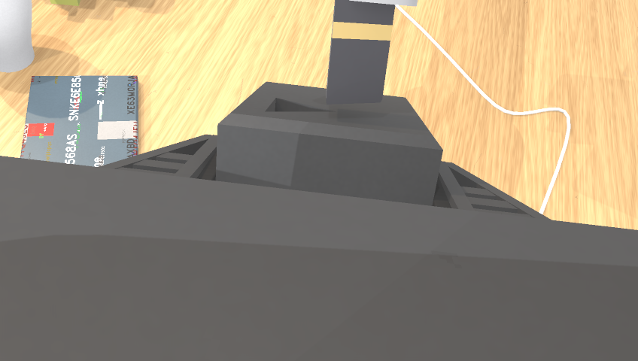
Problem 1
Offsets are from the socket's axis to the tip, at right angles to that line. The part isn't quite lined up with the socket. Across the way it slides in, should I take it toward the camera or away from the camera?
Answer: away

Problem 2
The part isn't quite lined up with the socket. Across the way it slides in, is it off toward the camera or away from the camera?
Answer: toward

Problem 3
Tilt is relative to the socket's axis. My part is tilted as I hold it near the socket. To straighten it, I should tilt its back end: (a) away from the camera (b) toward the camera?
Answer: a

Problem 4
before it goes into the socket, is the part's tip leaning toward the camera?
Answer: no

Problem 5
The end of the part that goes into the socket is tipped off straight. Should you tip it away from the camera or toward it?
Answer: toward

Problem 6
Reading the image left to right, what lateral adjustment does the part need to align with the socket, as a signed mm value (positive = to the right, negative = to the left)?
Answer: -8.1 mm
